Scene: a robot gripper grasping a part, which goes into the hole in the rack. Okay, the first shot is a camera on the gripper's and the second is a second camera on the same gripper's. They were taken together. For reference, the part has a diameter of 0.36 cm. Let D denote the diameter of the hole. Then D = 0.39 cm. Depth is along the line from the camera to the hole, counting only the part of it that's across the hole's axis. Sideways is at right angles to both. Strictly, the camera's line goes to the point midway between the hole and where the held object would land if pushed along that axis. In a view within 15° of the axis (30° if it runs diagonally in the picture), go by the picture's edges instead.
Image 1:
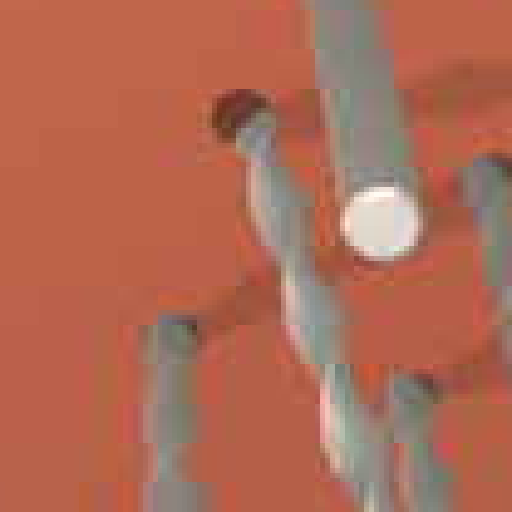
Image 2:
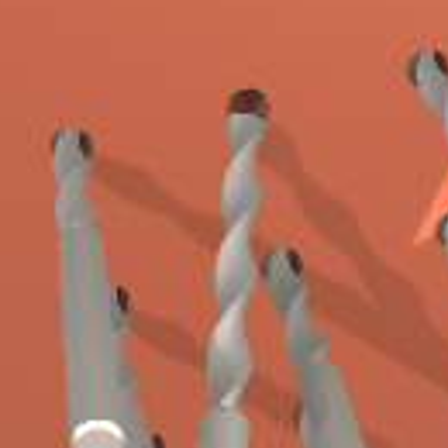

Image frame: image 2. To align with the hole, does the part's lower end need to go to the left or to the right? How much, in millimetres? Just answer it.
Right, 0.4 mm
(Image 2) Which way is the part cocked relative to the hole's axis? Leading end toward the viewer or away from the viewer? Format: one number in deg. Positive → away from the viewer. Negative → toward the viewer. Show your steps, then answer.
Leading end at [248, 120]
30 mm back along its center line: [227, 391]
If it were straight, that would be at [308, 295]
The difference has a component of 83.0 px away from the viewer
At about 11.93 px/mm, that's 83.0 / 11.93 = 7.0 mm
Its tail end leans asin(7.0 / 30) = 13° that way, so its leading end points toward the viewer
So: -13
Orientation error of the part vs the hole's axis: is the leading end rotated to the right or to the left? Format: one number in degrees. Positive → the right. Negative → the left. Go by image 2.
16
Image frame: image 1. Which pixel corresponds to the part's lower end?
[254, 128]
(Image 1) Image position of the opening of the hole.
[241, 117]
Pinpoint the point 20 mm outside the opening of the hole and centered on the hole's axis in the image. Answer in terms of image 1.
[254, 274]
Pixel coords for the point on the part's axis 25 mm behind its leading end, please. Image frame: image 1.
[356, 441]
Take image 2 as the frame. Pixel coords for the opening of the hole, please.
[248, 108]
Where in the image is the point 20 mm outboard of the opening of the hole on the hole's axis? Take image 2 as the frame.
[285, 214]
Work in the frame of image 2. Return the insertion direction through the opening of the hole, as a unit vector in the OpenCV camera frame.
[0.00, -0.29, 0.96]
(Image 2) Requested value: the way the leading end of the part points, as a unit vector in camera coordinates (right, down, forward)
[0.18, -0.57, 0.81]
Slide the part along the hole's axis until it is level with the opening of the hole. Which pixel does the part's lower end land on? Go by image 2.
[247, 118]
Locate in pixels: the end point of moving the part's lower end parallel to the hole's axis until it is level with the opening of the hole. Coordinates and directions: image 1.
[254, 125]
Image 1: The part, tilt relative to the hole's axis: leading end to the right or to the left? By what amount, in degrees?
Left, 9 degrees
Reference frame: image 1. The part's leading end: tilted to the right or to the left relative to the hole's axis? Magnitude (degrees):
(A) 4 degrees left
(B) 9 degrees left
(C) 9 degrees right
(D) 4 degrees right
B
